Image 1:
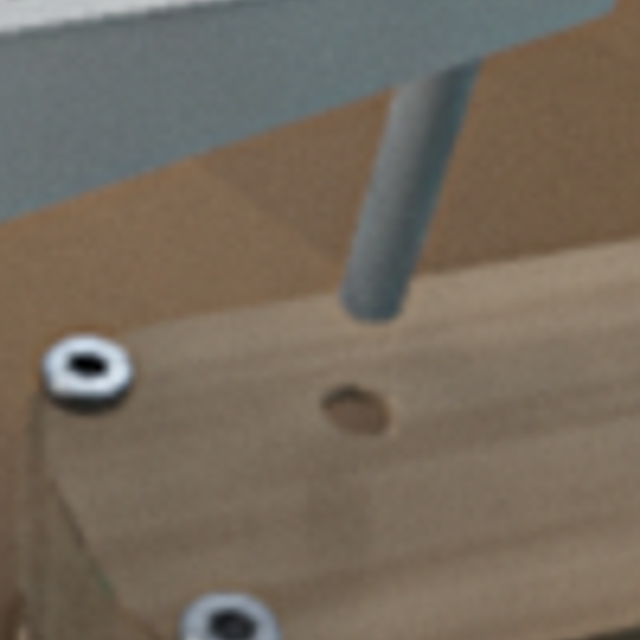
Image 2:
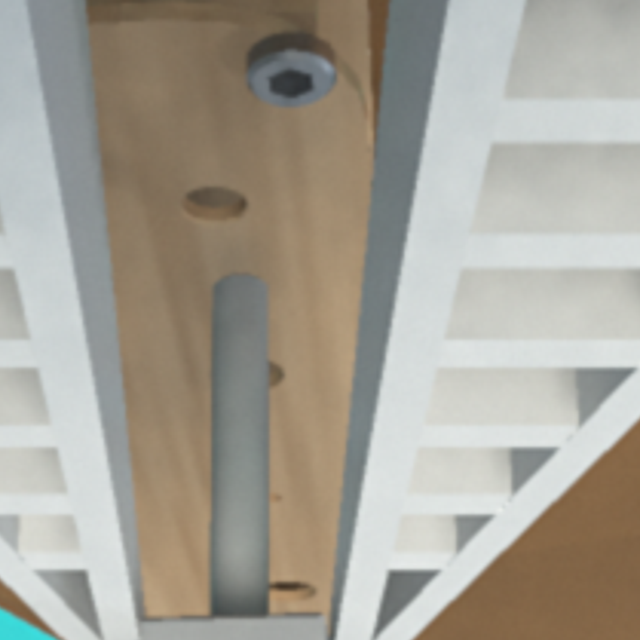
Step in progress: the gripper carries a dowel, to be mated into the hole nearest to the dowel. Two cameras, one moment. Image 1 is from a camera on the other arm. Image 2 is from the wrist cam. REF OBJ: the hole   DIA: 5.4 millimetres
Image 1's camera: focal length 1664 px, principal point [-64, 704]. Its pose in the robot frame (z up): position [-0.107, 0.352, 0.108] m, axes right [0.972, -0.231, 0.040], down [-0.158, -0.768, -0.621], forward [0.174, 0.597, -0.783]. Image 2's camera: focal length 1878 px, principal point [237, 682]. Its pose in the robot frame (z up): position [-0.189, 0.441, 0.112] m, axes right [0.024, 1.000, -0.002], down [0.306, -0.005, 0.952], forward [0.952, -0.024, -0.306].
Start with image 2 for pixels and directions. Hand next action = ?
Shift the dowel 2.2 mm left and 0.5 mm away from the camera. Then guide it straight in.
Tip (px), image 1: [368, 308]
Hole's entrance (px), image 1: [360, 409]
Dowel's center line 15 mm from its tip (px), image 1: [424, 121]
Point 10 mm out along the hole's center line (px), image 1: [394, 301]
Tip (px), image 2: [240, 284]
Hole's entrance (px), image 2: [214, 206]
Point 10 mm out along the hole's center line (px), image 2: [213, 312]
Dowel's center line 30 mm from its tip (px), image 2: [239, 627]
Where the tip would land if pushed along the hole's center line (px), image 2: [240, 202]
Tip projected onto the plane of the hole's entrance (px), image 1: [343, 390]

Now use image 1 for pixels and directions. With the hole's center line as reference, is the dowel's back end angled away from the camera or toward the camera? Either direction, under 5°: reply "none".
none
